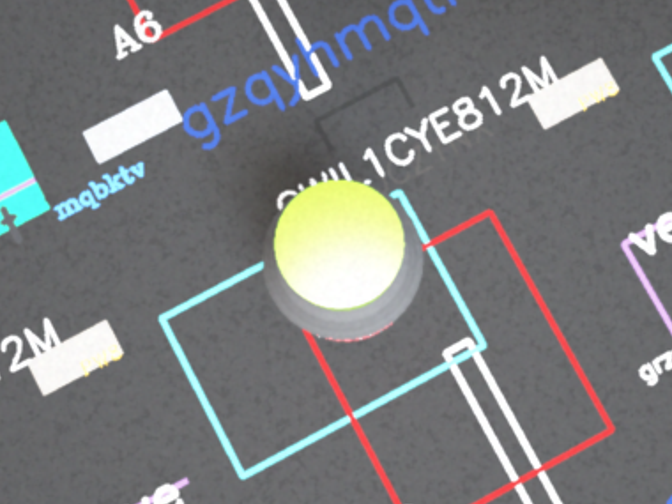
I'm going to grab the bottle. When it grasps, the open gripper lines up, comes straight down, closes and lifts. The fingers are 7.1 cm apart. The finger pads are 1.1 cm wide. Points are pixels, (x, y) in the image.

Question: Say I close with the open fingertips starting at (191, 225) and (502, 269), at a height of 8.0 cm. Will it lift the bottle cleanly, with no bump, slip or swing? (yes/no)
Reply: yes
